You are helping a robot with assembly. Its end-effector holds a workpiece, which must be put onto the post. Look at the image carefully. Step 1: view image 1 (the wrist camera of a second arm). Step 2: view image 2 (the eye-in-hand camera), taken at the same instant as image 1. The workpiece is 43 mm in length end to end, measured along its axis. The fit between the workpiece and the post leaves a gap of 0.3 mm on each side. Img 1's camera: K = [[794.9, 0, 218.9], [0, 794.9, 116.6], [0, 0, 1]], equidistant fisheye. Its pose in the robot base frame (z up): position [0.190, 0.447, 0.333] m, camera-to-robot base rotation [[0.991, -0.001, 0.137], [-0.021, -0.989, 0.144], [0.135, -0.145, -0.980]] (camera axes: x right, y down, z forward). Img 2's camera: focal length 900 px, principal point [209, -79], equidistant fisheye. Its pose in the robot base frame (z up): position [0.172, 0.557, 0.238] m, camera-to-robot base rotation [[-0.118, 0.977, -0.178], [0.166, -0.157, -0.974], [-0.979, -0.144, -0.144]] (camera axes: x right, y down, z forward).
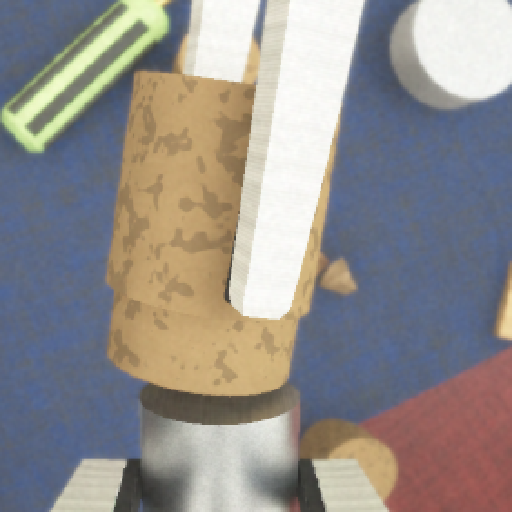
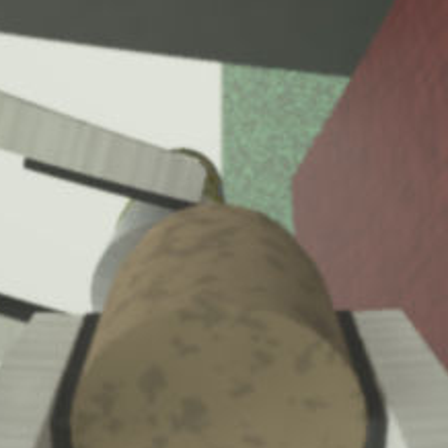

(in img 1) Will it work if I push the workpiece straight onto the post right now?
No. Swing the workpiece's rear end 8 degrees left, pivoting on its leading end. Shift the workpiece 3.3 mm right and 7.1 mm to the near side. Then slide it straight on.
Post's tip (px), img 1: [219, 394]
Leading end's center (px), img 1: [197, 364]
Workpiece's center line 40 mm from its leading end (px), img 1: [236, 105]
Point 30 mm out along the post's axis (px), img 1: [219, 191]
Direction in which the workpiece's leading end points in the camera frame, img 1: [-0.15, 0.99, -0.01]
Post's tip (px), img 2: [167, 296]
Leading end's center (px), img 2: [218, 290]
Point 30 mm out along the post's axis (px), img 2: [159, 353]
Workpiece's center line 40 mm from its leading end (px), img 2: [218, 421]
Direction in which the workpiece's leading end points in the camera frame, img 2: [0.01, 0.03, 1.00]
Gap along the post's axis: 2.5 mm
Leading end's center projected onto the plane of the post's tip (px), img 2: [218, 286]
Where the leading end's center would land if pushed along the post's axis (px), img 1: [197, 379]
